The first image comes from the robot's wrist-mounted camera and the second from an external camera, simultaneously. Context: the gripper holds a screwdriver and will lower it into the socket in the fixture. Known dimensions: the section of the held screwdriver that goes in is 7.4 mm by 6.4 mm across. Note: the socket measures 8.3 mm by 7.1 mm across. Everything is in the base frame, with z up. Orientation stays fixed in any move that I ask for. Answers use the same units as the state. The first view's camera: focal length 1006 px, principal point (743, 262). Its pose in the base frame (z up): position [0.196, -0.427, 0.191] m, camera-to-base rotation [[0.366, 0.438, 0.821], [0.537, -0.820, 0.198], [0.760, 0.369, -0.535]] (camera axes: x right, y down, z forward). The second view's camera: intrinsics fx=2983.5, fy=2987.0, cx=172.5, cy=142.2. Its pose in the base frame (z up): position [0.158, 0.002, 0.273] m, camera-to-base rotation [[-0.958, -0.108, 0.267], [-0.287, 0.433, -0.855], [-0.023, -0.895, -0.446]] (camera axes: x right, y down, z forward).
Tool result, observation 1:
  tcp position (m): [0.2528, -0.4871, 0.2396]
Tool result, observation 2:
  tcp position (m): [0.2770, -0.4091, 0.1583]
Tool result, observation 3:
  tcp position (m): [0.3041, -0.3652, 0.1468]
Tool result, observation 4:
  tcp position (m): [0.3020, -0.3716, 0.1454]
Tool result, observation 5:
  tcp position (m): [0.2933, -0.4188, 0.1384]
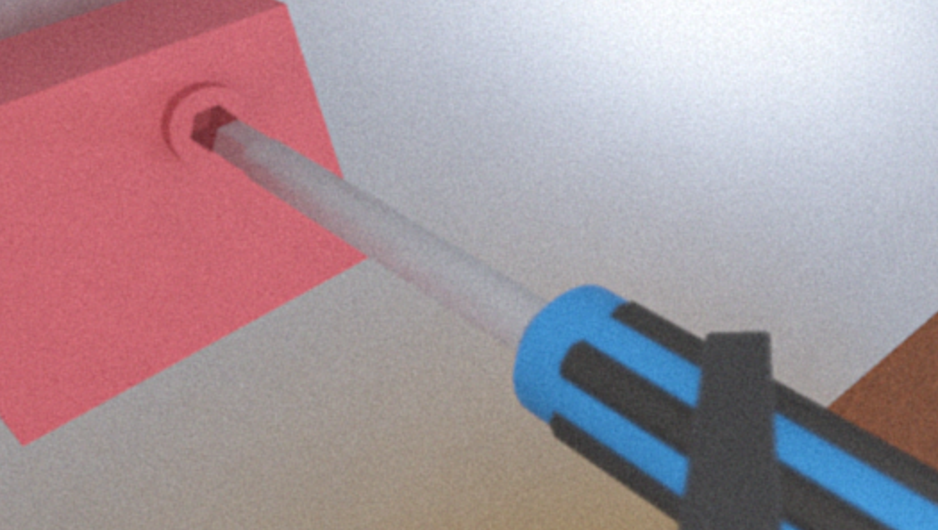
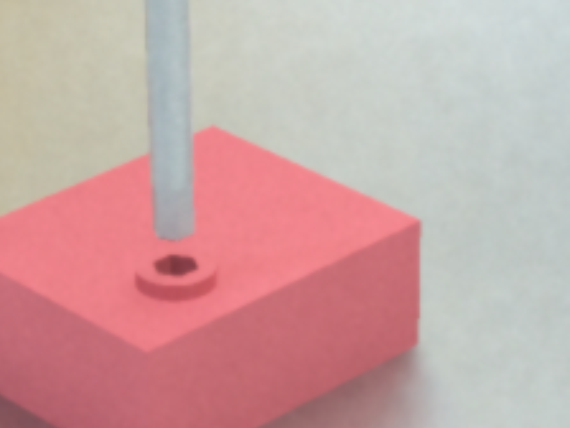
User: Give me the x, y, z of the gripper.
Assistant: [0.2933, -0.4188, 0.1384]

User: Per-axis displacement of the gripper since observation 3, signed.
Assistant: [-0.0108, -0.0536, -0.0084]
